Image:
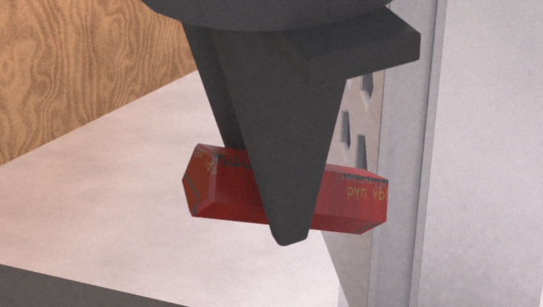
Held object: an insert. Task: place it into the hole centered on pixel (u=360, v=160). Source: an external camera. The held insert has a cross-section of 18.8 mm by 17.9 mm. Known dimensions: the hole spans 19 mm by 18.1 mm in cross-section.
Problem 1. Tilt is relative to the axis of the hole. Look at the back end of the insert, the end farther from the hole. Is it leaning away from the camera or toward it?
Toward it
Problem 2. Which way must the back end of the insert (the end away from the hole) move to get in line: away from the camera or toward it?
Away from the camera
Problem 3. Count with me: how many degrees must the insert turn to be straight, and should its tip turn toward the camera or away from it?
26.1 degrees, toward the camera.
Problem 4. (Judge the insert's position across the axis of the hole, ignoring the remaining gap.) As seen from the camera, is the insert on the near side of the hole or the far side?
near
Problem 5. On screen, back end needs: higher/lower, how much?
Lower, 7.1°
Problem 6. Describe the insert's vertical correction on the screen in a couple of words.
Move it up
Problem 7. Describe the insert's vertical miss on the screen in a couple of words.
Too far down
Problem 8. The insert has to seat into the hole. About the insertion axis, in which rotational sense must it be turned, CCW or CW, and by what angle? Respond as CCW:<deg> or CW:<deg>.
CCW:10.8
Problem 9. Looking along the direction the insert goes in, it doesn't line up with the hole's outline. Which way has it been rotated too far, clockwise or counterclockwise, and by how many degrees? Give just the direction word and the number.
clockwise 10.8
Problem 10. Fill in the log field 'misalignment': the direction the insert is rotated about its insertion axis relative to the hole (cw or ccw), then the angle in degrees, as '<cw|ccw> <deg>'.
cw 10.8
